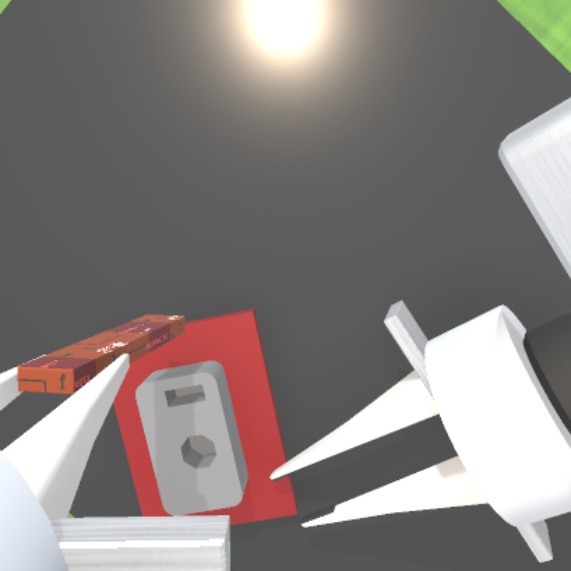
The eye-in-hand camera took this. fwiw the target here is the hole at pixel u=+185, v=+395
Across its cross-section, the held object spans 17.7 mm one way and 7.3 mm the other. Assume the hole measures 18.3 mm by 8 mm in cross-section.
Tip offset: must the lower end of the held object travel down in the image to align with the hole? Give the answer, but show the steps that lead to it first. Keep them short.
Tip at (166, 323), hole at (185, 395)
Gap along the axis ≈ 5.5 mm
Pushed straight in, it lands at (170, 320)
Its miss has a component of 75.4 px up in the image
Scale that way ≈ 2.11 px/mm
Offset = 75.4 / 2.11 = 35.7 mm
Answer: yes
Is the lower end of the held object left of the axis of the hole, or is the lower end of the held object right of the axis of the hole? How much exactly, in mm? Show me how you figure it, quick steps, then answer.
Tip at (166, 323), hole at (185, 395)
Gap along the axis ≈ 5.5 mm
Pushed straight in, it lands at (170, 320)
Its miss has a component of 12.6 px left
Scale that way ≈ 2.14 px/mm
Offset = 12.6 / 2.14 = 5.9 mm
Answer: left, 5.9 mm
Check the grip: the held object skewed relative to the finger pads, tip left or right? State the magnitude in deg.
right, 10°
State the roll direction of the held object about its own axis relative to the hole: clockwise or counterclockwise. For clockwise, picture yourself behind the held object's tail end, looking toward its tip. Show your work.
Across its tip, its midline runs from (166, 316) to (166, 330)
Matched to the hole, that would run from (164, 316) to (168, 330)
So it's rolled about 12° clockwise
Answer: clockwise
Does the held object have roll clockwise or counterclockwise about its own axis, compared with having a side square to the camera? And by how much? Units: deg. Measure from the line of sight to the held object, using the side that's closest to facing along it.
clockwise, 26°
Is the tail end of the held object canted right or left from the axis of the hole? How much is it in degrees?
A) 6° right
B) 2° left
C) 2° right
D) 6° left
D
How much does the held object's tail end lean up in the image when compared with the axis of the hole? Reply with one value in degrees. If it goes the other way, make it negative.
+2
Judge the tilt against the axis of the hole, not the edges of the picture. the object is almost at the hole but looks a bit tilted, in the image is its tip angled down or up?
its tip is angled down.
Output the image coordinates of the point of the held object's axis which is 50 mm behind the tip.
(105, 352)
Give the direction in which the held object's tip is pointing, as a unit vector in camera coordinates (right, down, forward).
[0.16, -0.09, 0.98]
